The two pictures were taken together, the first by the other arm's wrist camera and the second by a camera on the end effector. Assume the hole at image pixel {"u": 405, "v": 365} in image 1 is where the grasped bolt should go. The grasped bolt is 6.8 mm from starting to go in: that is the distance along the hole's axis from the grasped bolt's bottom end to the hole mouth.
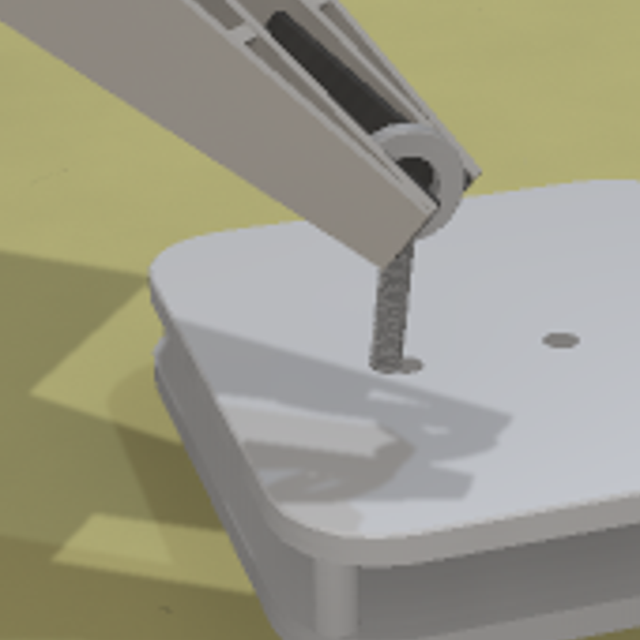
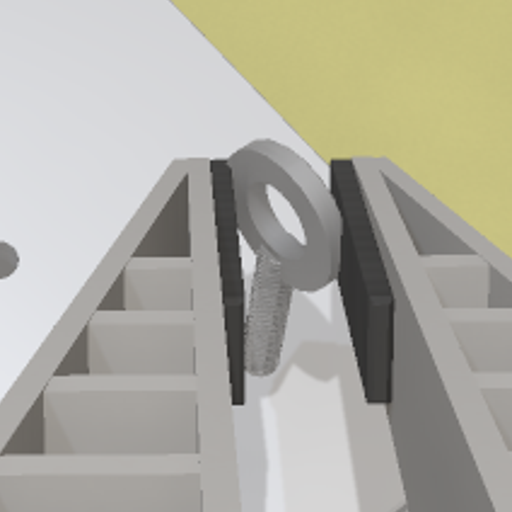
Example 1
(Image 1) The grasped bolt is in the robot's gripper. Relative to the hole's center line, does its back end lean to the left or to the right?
Right
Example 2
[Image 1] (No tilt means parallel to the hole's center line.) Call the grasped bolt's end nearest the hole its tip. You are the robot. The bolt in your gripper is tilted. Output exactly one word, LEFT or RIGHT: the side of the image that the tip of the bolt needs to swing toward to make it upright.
RIGHT
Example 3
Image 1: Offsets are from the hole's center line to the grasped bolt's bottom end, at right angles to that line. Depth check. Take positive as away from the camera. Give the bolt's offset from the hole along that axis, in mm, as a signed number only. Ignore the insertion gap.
-14.0
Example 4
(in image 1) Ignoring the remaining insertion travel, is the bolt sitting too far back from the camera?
No.
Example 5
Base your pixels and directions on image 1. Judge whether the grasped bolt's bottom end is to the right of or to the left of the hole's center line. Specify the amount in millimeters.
2.4 mm left
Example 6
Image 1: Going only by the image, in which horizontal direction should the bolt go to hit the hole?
Rightward
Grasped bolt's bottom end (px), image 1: [385, 366]
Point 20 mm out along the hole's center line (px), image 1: [401, 219]
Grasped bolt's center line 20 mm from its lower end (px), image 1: [401, 213]
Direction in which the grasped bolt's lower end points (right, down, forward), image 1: [-0.08, 0.96, 0.28]
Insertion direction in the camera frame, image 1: [0.04, 0.97, 0.26]
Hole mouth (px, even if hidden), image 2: [116, 409]
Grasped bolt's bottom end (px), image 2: [259, 360]
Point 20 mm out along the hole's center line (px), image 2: [130, 316]
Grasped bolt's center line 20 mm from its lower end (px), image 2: [281, 239]
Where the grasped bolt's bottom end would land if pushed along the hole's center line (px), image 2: [250, 390]
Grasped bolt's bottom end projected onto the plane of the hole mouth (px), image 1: [386, 417]
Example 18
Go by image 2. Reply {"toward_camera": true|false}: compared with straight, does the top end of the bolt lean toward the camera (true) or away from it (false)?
{"toward_camera": false}
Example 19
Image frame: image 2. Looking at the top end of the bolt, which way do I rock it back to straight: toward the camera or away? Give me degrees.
Toward the camera, 6°
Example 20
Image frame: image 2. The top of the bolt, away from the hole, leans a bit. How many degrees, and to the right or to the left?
3° to the left
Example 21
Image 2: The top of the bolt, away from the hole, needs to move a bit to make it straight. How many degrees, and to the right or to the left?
3° to the right
